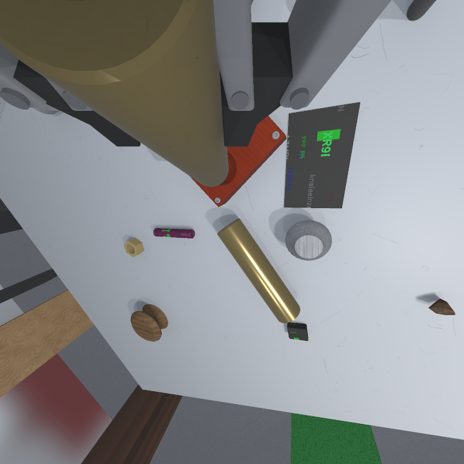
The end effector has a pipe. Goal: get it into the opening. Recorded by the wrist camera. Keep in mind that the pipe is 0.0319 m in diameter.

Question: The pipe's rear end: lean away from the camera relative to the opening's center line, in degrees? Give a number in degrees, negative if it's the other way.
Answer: -20

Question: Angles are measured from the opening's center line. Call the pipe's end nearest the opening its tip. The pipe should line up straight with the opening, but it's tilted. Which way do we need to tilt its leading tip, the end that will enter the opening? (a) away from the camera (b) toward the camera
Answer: b
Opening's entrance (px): (220,168)
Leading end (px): (210,168)
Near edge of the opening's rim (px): (236,168)
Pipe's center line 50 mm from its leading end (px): (199,149)

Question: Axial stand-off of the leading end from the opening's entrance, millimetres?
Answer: Can't tell exactly from this far: probably 11 to 30 mm. A closer look would settle it.
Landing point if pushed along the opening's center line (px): (220,168)
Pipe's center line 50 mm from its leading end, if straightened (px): (174,168)
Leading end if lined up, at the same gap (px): (211,168)
